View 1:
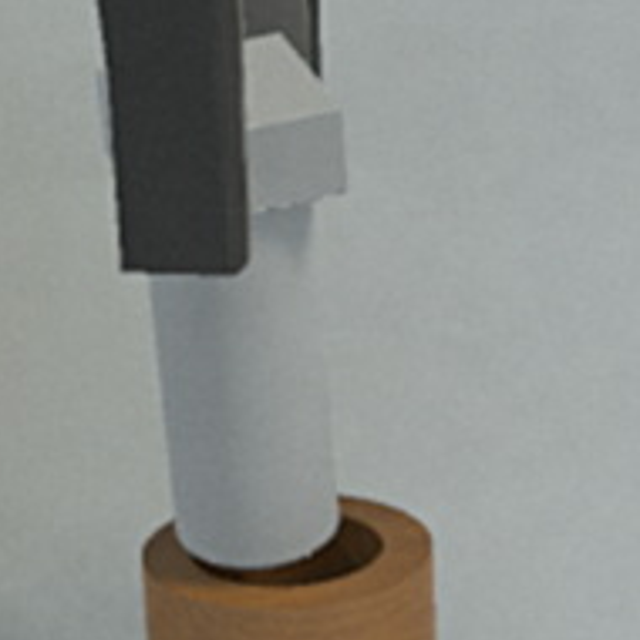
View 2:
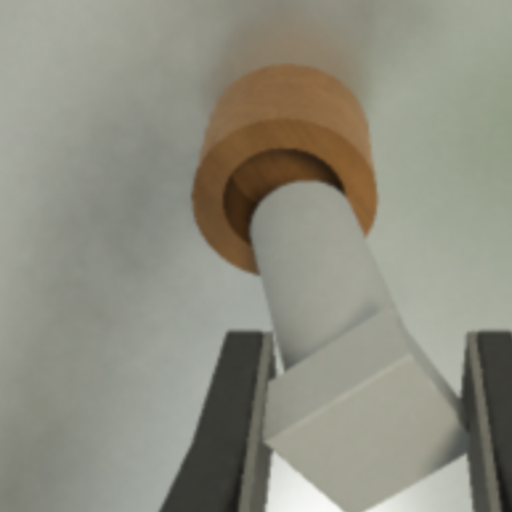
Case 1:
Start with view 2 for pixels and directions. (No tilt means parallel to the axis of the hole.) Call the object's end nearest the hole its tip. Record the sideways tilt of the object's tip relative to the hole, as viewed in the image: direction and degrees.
Left, 10°
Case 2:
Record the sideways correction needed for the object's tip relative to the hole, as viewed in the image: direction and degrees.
Right, 10°
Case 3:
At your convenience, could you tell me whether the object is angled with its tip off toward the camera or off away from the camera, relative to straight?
Away
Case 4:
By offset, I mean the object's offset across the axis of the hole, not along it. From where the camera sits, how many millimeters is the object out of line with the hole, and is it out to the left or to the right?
3.9 mm, to the right
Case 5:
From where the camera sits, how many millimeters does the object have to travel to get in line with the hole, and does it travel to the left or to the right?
3.9 mm, to the left
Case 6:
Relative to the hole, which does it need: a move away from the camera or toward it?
toward
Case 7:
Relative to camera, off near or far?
Far
